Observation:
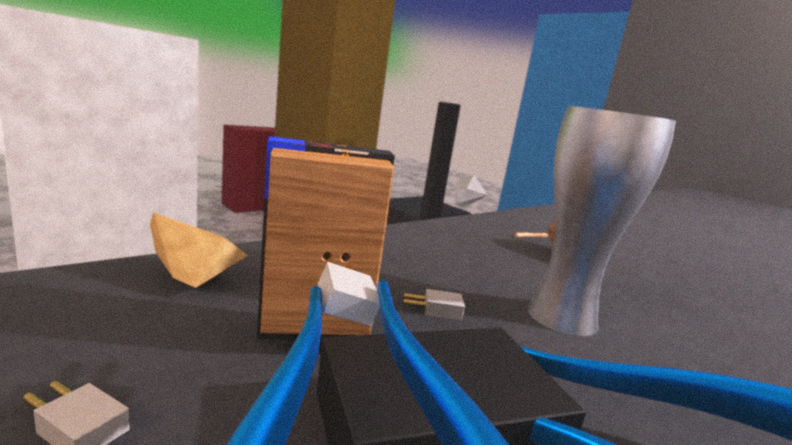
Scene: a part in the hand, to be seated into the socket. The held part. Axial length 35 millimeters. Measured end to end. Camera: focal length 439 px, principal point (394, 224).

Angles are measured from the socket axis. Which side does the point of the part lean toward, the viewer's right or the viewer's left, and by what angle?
The viewer's left, 3°
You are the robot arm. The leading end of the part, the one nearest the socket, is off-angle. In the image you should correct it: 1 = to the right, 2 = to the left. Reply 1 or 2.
1
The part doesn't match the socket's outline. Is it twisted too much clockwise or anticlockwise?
clockwise
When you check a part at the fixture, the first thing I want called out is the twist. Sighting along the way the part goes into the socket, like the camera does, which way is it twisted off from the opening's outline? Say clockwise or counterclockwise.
clockwise
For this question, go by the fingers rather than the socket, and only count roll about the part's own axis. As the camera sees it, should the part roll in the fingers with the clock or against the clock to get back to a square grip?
against the clock
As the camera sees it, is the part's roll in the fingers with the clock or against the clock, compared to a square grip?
with the clock
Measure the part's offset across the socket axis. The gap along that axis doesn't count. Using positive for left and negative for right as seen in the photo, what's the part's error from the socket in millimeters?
-1 mm
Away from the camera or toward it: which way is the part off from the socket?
toward
